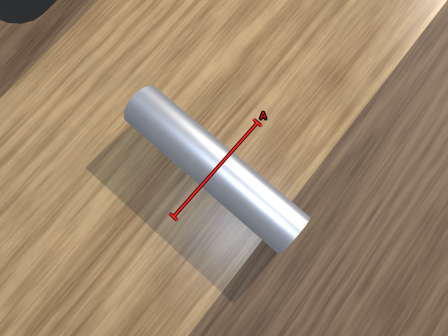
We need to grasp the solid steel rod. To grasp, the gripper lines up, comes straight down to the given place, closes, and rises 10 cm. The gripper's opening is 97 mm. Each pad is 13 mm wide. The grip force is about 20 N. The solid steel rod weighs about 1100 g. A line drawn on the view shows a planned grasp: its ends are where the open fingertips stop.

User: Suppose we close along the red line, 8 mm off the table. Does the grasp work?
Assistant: Yes
